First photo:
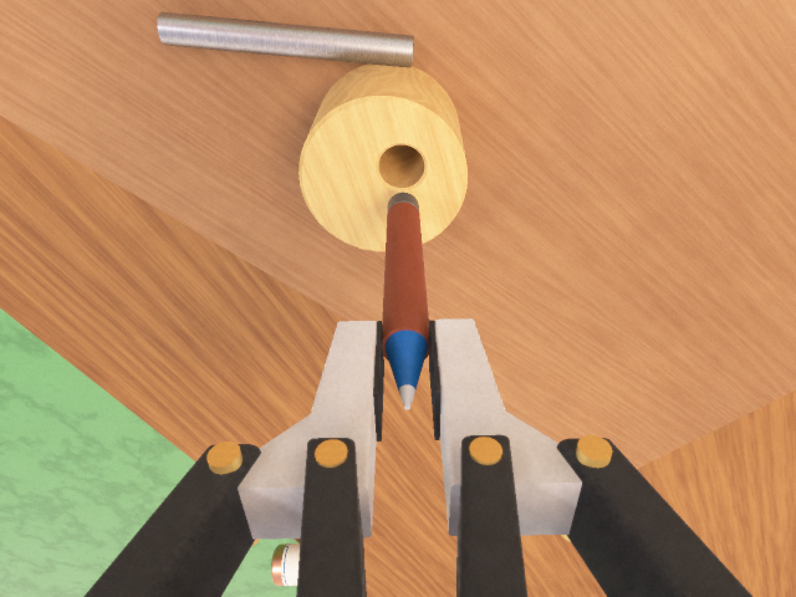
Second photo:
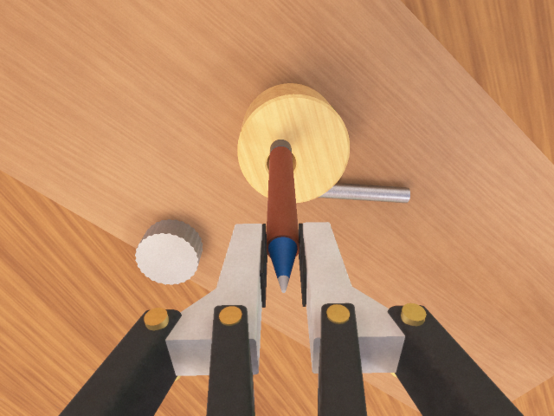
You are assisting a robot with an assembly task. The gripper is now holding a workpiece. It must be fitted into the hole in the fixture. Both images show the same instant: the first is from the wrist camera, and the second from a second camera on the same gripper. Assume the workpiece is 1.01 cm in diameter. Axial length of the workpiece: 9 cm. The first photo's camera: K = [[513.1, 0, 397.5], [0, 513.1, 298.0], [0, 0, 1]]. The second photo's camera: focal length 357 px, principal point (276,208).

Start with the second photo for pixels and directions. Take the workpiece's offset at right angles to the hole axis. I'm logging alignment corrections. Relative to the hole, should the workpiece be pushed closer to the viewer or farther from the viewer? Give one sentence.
It should be pushed farther from the viewer.
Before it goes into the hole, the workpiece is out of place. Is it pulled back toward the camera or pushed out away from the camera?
Pulled back
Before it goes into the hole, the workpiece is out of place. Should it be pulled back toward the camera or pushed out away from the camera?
Pushed out
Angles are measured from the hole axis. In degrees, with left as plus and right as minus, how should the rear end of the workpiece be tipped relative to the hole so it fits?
-2°
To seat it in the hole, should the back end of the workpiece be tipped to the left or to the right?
right
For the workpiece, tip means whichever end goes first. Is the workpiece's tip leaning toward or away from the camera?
It's leaning toward the camera.
